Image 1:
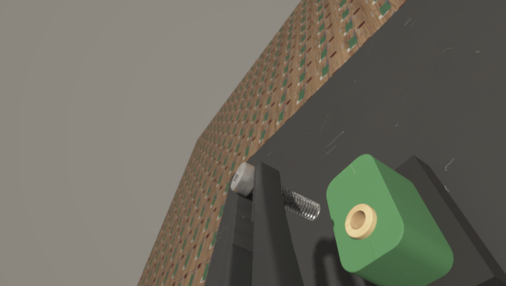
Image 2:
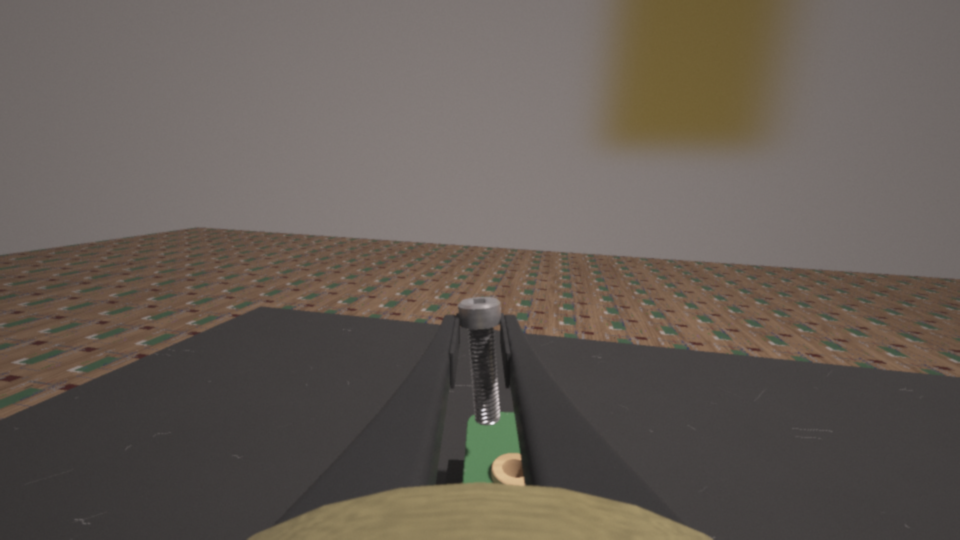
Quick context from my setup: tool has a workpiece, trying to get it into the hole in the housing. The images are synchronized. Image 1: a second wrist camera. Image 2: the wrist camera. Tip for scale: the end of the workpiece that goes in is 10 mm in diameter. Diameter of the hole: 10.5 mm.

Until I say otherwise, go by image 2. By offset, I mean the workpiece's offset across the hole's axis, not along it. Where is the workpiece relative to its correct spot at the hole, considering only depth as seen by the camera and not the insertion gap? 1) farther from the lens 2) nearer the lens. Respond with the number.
1

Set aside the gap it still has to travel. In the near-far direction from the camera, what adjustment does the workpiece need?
Move it nearer the camera.

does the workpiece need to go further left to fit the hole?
no

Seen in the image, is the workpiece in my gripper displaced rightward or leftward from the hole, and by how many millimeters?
Leftward, 11.7 mm

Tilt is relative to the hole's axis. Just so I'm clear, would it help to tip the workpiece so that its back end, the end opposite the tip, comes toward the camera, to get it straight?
Yes

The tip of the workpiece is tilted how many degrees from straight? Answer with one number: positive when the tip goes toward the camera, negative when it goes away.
+3°

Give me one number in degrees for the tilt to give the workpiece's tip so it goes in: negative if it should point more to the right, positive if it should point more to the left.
+6°

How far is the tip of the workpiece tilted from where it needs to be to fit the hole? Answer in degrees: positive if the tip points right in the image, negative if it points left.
+6°
